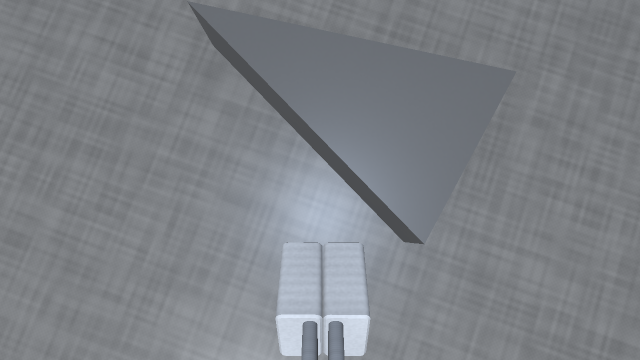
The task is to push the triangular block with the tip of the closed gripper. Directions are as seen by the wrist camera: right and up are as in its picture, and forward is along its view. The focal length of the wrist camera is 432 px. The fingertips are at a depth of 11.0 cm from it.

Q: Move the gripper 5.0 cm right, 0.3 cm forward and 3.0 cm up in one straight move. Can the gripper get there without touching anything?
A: No

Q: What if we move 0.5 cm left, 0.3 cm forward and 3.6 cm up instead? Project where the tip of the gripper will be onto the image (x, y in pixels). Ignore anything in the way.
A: (303, 123)

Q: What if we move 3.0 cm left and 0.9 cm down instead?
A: (207, 299)

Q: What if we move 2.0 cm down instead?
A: (322, 340)
